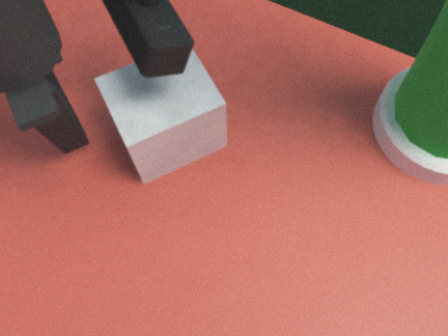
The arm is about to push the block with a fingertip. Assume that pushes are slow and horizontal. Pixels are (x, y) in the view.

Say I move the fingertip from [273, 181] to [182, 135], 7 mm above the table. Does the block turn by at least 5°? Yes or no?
Yes
